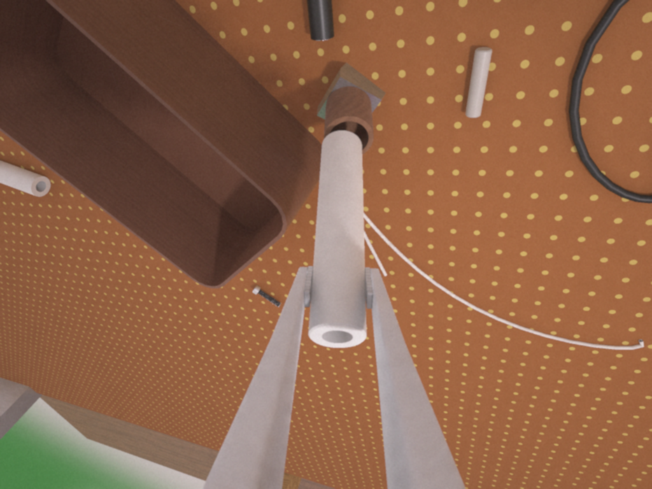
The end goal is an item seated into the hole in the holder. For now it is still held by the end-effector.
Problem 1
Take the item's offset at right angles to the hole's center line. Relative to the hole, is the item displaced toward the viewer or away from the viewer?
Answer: Away from the viewer
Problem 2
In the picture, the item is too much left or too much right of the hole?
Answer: Too much left
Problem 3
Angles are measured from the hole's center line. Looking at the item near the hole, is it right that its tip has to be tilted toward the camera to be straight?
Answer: No
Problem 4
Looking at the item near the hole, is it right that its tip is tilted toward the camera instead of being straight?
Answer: Yes
